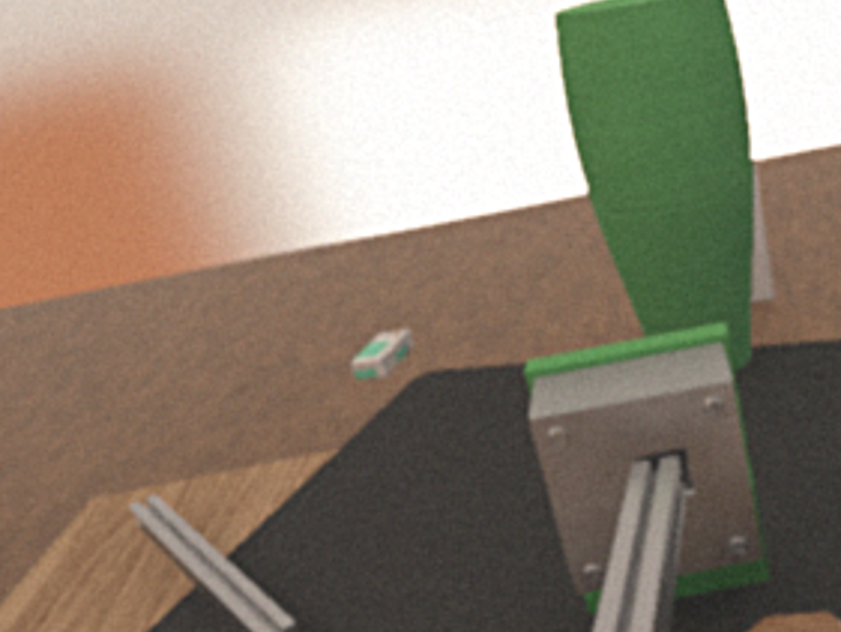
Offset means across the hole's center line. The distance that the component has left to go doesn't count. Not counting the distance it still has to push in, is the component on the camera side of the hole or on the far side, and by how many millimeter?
On the camera side, 6.9 mm.
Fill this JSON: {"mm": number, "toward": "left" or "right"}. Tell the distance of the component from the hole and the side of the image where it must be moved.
{"mm": 1.5, "toward": "right"}
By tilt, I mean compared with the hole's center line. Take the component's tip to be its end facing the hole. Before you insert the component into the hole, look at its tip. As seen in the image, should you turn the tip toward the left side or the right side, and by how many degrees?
The left side, 7 degrees
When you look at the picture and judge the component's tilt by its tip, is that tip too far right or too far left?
The tip is too far right.
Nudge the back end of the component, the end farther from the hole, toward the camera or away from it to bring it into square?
Away from it
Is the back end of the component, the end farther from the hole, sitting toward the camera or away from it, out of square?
Toward the camera
